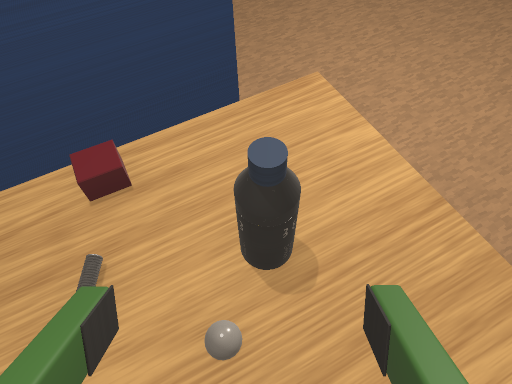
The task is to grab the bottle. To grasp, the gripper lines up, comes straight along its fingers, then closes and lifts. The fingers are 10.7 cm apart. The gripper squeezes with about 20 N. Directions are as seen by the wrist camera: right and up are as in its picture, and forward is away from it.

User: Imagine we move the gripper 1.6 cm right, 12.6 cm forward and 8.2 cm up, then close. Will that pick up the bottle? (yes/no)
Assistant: yes

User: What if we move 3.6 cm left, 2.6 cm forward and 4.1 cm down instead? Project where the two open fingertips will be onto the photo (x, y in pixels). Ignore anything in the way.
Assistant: (64, 372) and (277, 372)

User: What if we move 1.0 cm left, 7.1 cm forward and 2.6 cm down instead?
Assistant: (143, 314) and (315, 313)

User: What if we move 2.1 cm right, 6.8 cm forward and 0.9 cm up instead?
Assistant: (192, 258) and (366, 257)

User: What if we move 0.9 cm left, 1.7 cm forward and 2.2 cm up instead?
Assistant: (111, 250) and (335, 248)
